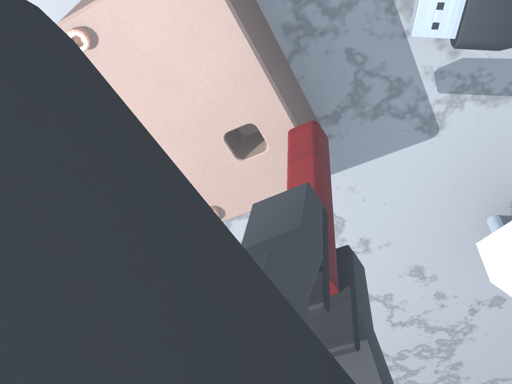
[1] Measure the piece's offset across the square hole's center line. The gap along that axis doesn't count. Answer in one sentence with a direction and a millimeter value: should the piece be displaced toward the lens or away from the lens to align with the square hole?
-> It should be displaced 5.7 mm away from the lens.
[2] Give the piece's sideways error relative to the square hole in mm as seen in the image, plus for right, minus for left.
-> +16.4 mm
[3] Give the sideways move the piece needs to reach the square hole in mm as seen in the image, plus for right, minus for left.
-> -16.4 mm
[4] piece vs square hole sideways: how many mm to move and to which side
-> 16.4 mm, left
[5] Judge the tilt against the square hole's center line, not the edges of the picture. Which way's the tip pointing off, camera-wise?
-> Toward the camera.
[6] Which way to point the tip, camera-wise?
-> Away from the camera.
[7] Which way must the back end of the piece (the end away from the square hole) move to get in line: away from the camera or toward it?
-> Toward it
